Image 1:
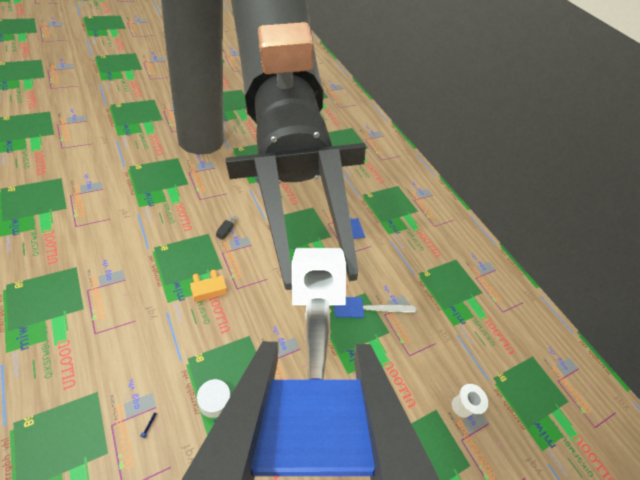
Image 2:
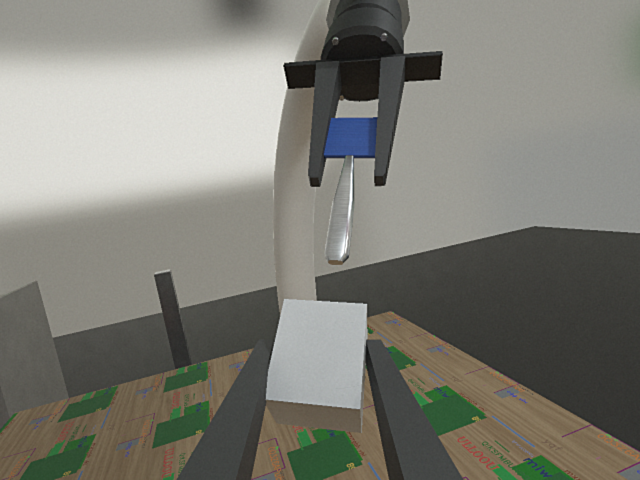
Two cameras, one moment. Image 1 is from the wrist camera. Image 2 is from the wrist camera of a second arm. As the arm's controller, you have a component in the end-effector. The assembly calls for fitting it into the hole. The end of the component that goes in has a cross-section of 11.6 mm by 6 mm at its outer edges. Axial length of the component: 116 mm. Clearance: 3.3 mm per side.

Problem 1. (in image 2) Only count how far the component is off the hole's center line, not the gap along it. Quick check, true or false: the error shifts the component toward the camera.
False
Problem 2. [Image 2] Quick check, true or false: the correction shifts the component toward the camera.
True
